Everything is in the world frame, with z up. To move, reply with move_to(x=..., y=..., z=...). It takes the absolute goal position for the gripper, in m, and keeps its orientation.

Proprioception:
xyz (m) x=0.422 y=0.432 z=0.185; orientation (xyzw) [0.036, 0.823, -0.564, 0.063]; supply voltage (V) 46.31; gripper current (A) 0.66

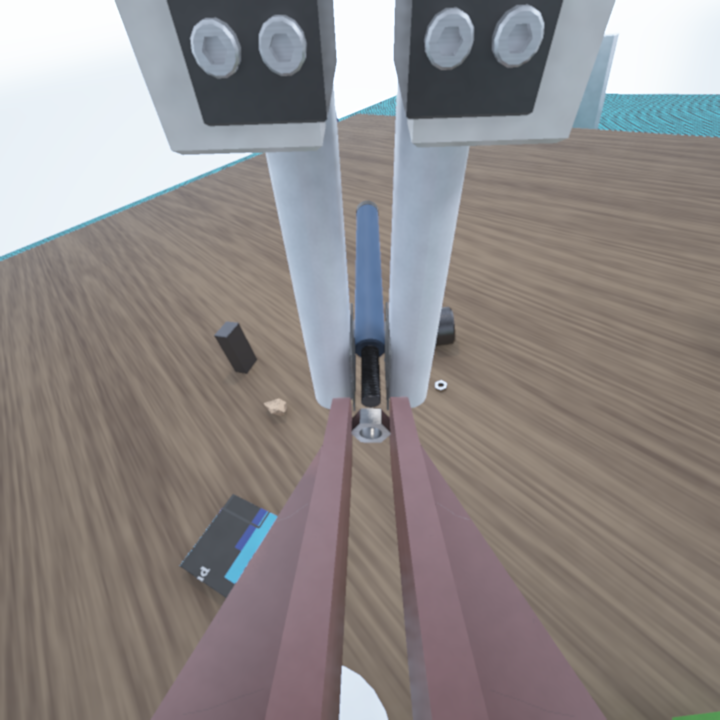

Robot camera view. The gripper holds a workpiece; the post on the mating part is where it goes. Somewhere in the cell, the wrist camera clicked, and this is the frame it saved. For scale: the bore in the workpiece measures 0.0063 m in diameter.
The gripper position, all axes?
x=0.422 y=0.432 z=0.185
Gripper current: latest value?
0.66 A
